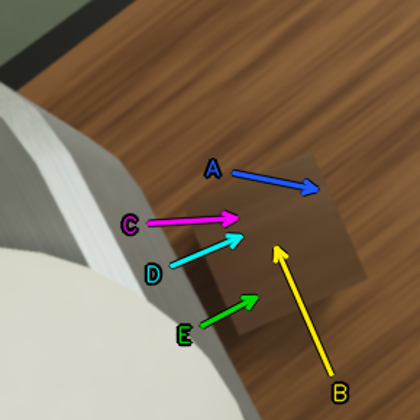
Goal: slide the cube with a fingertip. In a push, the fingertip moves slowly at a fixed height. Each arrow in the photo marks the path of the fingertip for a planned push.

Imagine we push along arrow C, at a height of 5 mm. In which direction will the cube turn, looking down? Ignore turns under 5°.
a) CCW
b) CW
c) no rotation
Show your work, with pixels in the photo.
The push goes from (149, 223) to (235, 218).
In the photo, it goes mostly right.
The center of mass is at (275, 244).
The push's line passes above the center of mass.
Pushing right, above the center of mass, turns it clockwise.
Answer: b
